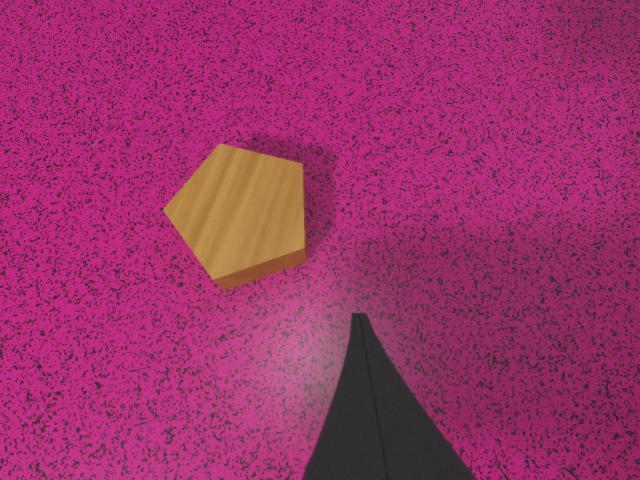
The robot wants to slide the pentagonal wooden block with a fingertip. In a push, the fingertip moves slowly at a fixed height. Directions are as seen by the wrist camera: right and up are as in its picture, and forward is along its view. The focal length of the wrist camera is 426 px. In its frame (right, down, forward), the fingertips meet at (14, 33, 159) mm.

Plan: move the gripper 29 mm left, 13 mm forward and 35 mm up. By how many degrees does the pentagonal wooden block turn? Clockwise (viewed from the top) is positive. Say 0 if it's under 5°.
-10

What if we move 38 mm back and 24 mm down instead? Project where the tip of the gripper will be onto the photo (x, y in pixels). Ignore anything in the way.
(370, 438)
